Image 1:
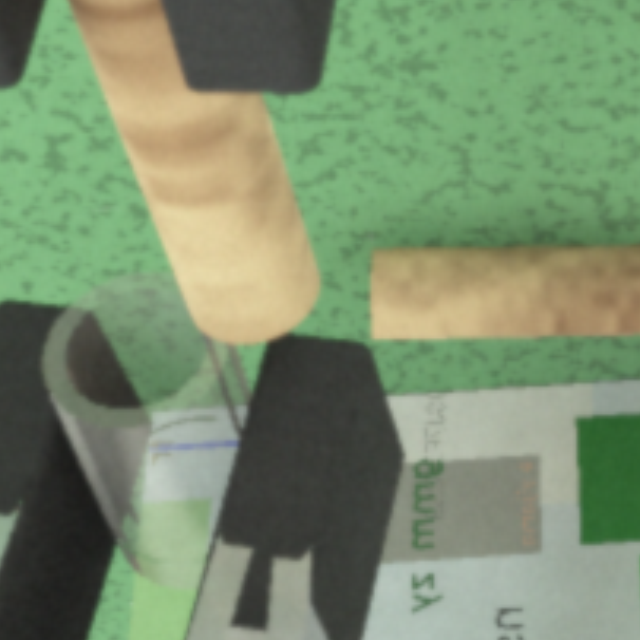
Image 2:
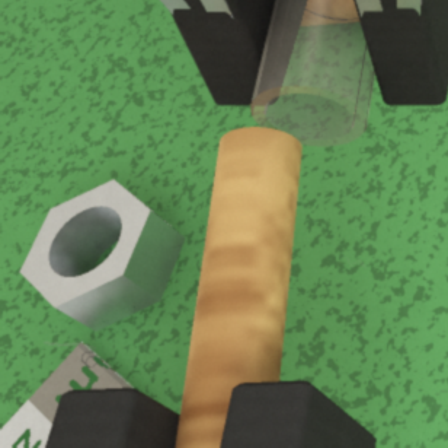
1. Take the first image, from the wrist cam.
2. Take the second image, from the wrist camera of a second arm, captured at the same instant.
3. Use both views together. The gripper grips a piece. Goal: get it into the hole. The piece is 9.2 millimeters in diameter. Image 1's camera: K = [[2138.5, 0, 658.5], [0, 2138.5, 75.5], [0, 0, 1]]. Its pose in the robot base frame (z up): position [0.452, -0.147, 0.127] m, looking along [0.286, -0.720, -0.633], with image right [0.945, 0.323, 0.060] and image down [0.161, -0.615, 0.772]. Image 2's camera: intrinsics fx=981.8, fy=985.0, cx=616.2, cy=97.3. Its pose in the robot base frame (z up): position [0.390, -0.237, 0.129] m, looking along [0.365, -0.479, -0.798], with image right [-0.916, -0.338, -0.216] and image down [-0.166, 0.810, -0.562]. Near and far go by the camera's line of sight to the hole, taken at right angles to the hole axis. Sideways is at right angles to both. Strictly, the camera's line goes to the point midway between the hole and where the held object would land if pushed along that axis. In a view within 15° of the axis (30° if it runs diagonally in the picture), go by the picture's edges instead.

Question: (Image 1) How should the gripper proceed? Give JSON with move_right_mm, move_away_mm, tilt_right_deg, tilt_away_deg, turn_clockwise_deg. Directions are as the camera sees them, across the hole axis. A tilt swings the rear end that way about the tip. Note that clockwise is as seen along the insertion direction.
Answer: {"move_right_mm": -8.8, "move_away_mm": -0.9, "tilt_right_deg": 2, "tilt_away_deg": -5, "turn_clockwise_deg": 0}
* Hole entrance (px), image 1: (136,347)
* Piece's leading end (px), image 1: (254,291)
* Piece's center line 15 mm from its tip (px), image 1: (203,148)
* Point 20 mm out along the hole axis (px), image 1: (68,168)
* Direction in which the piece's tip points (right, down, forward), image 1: [0.09, 0.70, 0.71]
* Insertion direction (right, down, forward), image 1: [0.03, 0.65, 0.76]
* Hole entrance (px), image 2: (309,117)
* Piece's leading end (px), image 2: (261,146)
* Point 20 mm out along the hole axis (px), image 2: (277,281)
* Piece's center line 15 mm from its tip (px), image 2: (247,265)
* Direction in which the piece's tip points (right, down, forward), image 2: [-0.08, -0.86, 0.51]
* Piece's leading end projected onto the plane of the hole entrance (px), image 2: (262,142)
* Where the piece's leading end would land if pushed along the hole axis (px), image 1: (256,295)
